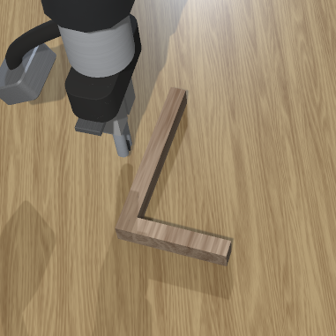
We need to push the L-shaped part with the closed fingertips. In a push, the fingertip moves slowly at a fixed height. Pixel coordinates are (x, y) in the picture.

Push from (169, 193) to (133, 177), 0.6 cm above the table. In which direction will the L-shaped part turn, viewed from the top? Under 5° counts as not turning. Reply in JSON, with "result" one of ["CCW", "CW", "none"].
{"result": "none"}

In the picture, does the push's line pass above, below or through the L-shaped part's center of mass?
Through it

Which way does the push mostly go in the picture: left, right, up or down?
left
